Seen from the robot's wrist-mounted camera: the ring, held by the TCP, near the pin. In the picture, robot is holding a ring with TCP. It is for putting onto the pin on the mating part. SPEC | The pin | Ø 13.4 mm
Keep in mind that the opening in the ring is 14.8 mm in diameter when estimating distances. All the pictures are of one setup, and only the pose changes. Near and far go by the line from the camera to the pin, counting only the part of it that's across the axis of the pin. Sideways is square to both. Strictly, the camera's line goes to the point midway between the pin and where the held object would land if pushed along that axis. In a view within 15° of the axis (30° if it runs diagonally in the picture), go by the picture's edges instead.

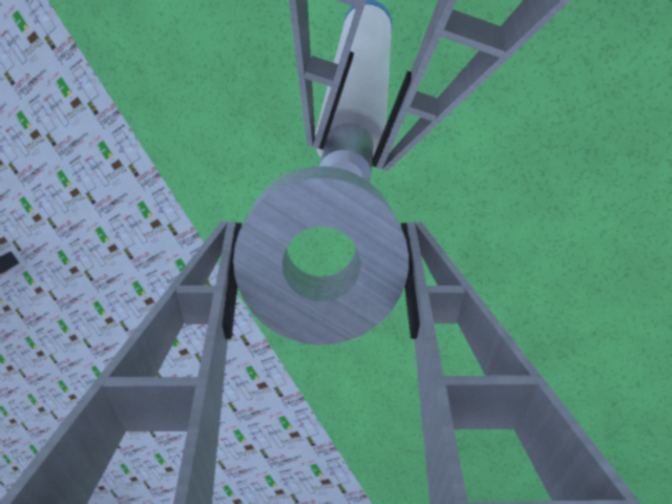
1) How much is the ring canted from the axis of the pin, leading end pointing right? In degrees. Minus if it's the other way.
-3
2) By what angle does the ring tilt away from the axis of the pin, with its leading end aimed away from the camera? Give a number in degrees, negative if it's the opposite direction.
21
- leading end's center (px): (321, 243)
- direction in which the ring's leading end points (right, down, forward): [-0.02, -0.28, 0.96]

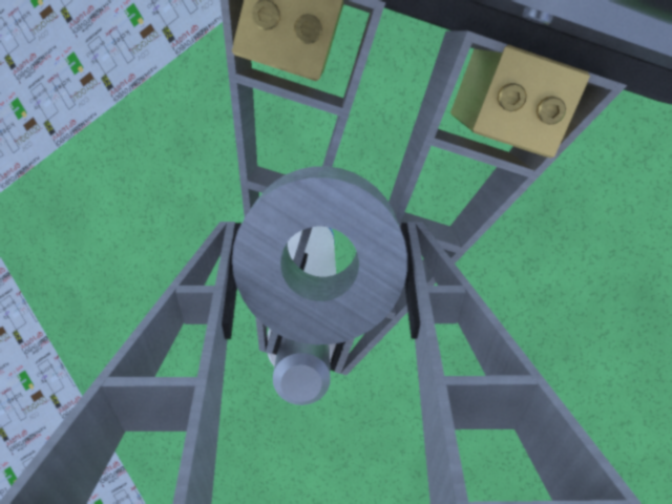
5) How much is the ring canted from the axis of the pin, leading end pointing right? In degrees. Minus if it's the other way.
2
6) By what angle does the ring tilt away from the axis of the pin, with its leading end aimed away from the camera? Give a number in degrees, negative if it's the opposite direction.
0
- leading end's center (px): (322, 243)
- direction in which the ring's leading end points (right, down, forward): [0.01, -0.28, 0.96]

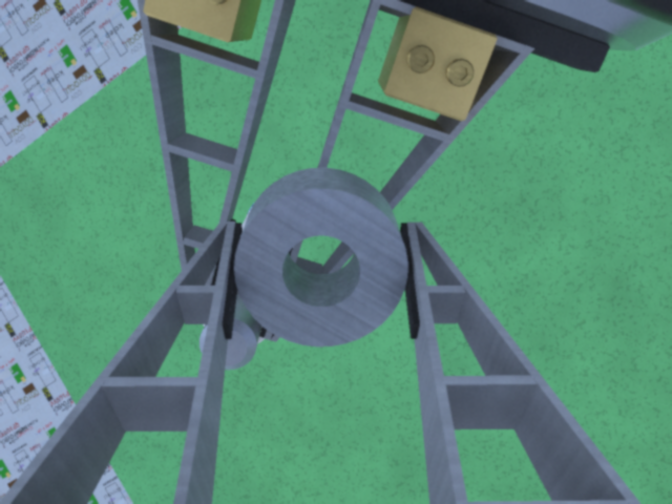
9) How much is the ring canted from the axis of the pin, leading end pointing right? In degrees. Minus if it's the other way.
-1
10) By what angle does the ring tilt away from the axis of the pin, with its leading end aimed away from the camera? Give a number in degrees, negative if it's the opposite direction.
-6
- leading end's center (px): (321, 242)
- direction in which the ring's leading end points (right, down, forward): [-0.02, -0.39, 0.92]

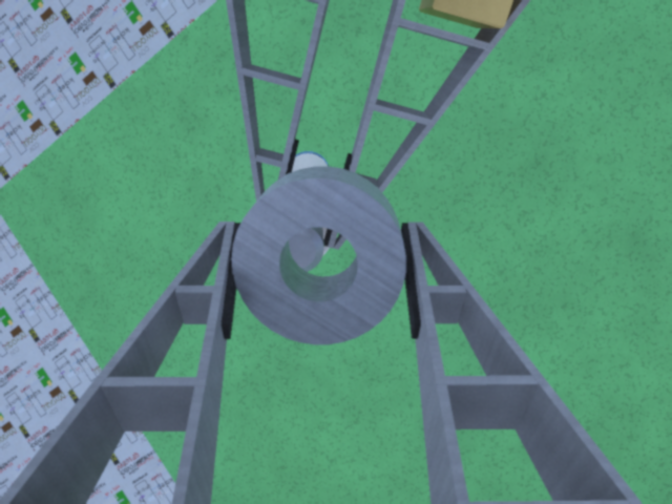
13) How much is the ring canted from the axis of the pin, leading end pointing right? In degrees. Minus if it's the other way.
4
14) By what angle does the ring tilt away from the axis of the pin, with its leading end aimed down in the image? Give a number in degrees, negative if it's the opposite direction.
0
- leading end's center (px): (323, 243)
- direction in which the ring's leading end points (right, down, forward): [0.05, -0.29, 0.96]

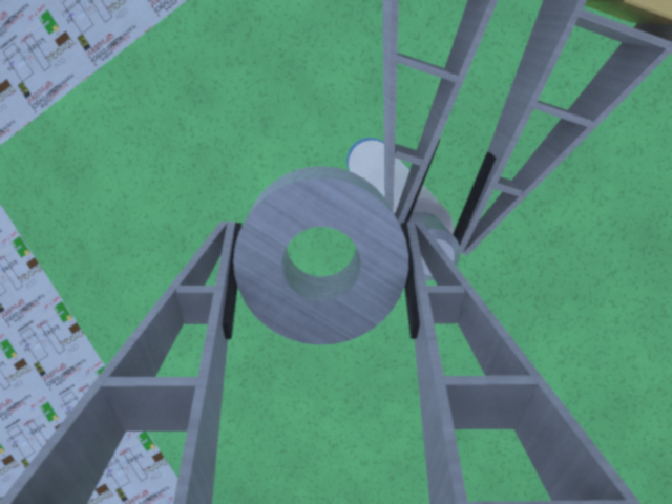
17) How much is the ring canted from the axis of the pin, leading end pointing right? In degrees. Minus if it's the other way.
2
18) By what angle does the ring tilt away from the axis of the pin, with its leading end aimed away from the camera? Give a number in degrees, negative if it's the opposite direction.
3
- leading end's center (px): (321, 243)
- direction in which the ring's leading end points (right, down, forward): [-0.02, -0.28, 0.96]

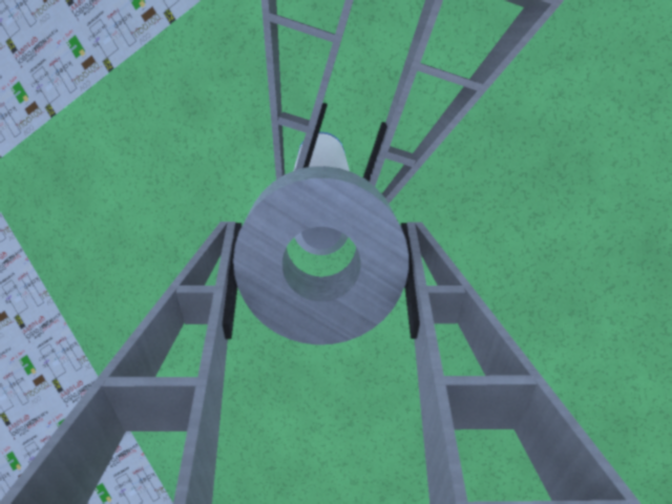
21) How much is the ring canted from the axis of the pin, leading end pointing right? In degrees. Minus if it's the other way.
0
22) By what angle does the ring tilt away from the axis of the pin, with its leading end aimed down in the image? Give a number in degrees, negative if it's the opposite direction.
0
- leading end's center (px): (321, 243)
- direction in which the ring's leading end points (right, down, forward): [-0.02, -0.28, 0.96]

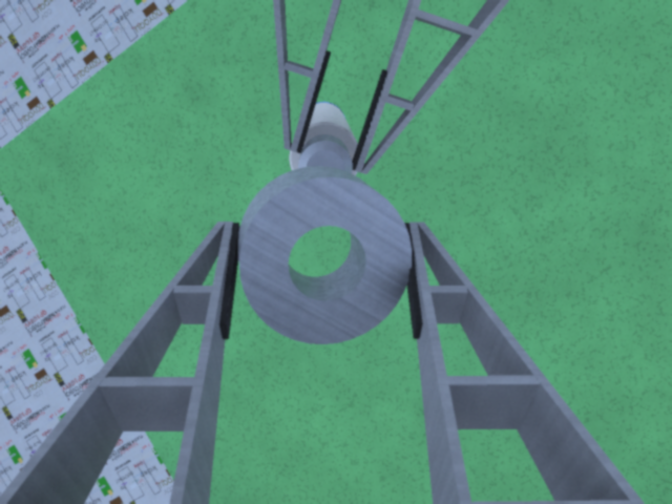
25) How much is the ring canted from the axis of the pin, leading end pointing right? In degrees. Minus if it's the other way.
-8
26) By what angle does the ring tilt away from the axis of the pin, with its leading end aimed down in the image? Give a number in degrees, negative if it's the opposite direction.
0
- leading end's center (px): (316, 243)
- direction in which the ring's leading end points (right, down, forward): [-0.17, -0.27, 0.95]

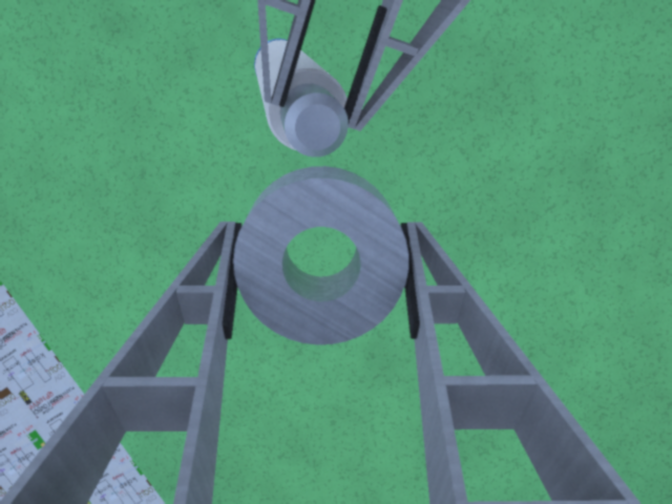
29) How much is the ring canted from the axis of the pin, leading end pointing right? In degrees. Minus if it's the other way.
4
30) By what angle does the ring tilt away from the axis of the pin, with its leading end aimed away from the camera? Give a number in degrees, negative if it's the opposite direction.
8
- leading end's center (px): (321, 243)
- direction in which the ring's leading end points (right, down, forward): [-0.02, -0.28, 0.96]
